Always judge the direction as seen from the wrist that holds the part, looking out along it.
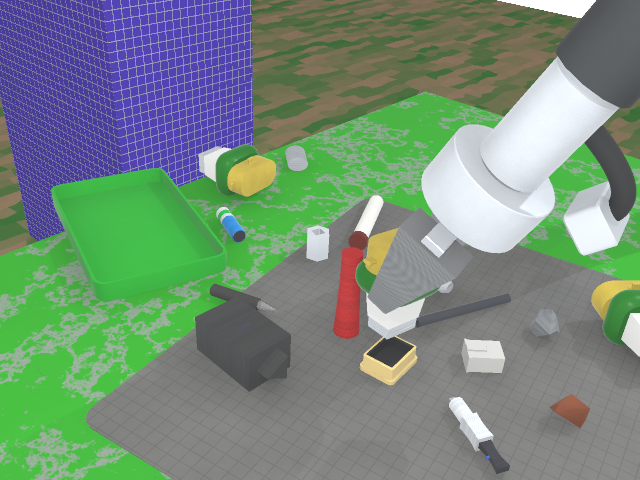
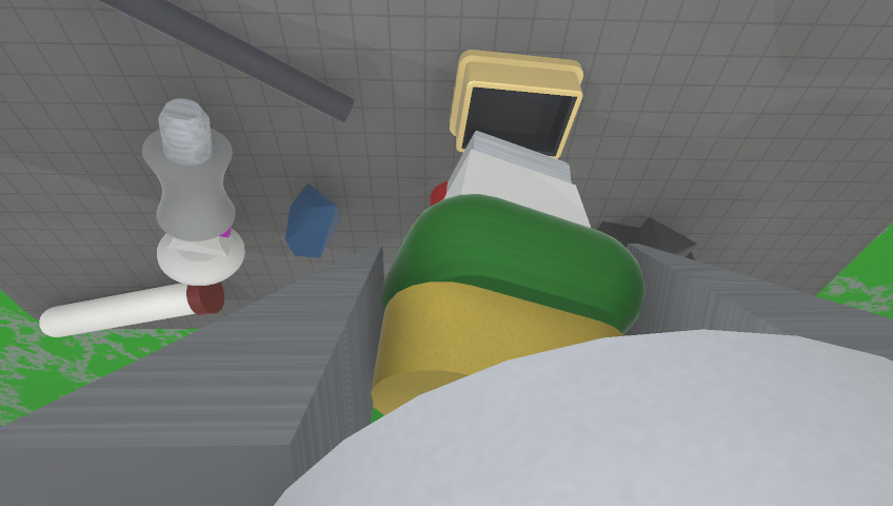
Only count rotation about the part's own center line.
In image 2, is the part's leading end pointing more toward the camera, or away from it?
Away

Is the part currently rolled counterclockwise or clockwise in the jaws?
Clockwise
